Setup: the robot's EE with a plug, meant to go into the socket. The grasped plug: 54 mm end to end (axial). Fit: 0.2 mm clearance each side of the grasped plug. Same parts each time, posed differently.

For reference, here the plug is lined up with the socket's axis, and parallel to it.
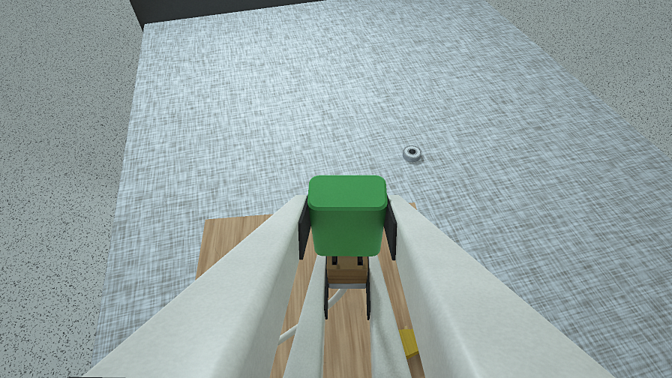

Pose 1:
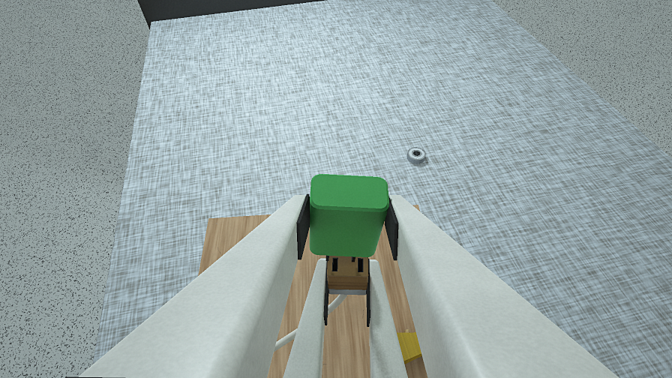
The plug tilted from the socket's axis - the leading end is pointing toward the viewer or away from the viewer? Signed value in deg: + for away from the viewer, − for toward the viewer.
0

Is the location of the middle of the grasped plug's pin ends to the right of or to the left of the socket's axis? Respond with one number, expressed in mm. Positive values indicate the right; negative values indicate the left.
-3.7

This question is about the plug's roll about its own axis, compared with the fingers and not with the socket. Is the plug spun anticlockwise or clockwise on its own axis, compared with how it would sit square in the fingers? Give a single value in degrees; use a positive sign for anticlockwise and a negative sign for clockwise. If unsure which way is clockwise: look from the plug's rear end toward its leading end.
0
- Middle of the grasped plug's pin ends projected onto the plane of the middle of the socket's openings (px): (340, 259)
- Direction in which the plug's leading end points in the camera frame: [-0.06, 0.60, 0.80]

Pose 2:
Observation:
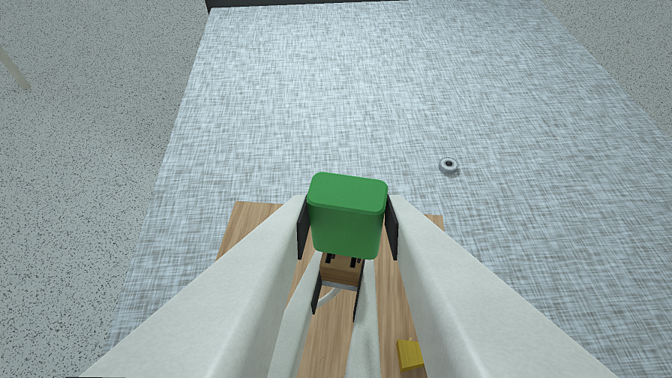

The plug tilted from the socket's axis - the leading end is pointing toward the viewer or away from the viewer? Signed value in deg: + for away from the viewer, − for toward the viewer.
1

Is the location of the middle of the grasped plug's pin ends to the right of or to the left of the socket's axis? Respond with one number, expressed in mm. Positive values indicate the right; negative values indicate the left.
2.9

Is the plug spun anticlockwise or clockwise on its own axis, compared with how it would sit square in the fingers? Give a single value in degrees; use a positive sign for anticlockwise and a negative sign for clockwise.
-10
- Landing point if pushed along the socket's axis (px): (346, 260)
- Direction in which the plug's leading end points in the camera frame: [0.02, 0.59, 0.80]

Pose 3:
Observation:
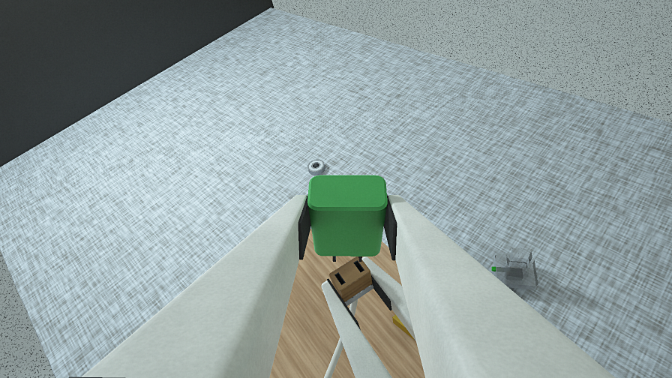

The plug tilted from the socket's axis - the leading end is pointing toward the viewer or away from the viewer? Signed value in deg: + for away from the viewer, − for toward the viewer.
3

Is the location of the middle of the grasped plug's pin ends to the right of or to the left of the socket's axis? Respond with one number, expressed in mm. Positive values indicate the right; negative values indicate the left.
1.1

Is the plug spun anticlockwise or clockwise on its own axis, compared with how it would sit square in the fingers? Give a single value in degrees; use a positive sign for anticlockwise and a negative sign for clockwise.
0
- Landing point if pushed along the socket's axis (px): (353, 278)
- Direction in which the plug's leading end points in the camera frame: [0.02, 0.60, 0.80]

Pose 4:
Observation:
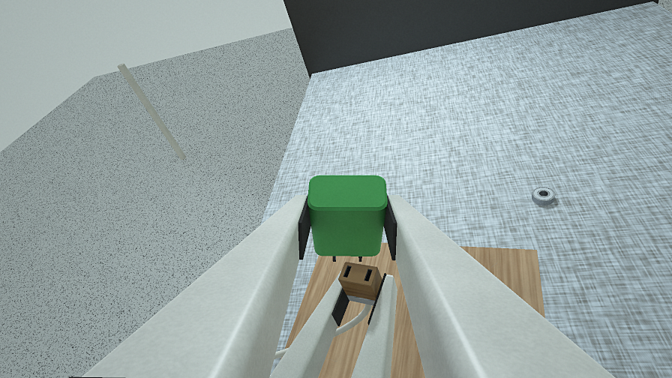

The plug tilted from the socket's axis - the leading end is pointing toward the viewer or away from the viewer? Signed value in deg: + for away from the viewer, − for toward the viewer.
13

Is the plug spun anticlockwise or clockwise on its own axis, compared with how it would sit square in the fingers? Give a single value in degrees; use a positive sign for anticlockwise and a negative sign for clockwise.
0
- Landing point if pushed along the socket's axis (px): (360, 284)
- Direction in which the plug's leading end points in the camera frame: [0.02, 0.60, 0.80]

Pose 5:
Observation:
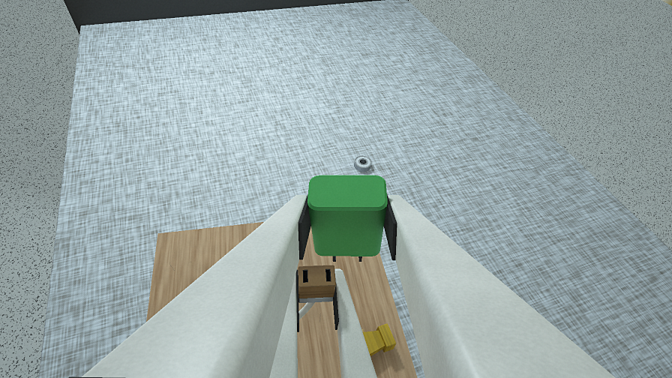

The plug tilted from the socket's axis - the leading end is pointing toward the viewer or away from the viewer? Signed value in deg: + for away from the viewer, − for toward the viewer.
1

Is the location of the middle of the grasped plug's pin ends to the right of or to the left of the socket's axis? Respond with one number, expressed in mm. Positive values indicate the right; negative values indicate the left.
14.2

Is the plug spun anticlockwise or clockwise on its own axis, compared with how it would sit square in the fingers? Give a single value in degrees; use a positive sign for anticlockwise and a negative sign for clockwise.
0
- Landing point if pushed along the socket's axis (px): (342, 279)
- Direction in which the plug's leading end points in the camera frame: [0.02, 0.60, 0.80]
